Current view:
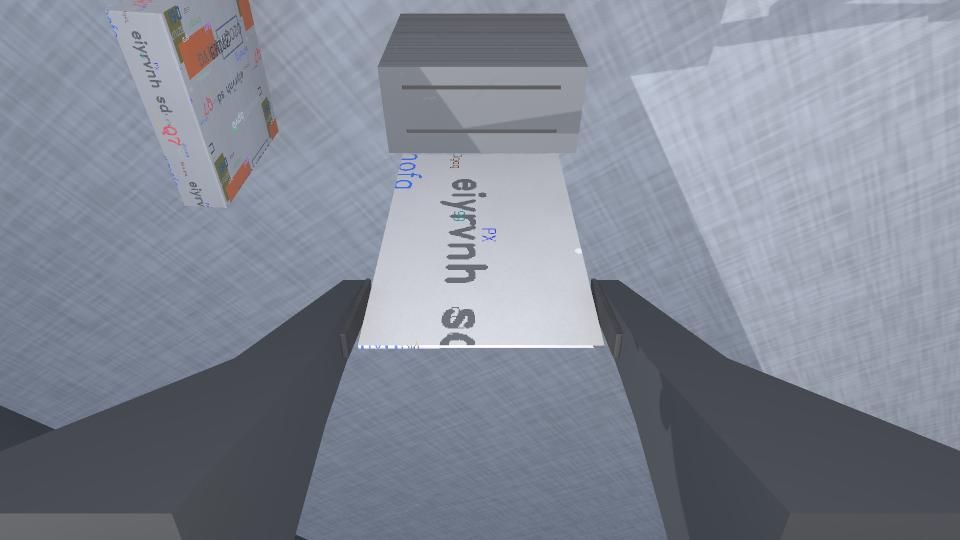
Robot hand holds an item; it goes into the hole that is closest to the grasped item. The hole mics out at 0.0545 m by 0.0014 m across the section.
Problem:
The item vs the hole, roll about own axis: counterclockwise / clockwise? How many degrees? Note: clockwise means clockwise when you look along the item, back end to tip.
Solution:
0°
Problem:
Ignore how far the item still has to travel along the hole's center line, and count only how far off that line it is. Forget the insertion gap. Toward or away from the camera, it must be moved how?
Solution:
Toward the camera
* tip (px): (480, 155)
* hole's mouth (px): (481, 131)
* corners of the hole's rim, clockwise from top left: (409, 129), (553, 129), (553, 132), (409, 132)
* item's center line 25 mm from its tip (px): (480, 194)
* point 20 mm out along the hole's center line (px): (481, 158)
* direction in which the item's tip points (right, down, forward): [0.00, -0.67, 0.74]
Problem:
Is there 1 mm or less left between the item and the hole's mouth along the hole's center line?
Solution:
no
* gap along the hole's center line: 13.0 mm
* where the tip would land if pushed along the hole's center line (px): (480, 137)
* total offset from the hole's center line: 2.6 mm
